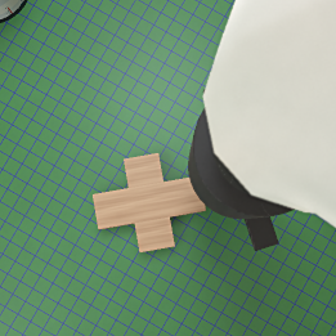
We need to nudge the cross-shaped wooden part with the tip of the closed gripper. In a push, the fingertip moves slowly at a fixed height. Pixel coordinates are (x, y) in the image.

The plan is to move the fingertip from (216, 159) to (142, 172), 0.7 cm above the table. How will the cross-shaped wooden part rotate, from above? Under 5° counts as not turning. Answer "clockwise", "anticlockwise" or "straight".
anticlockwise
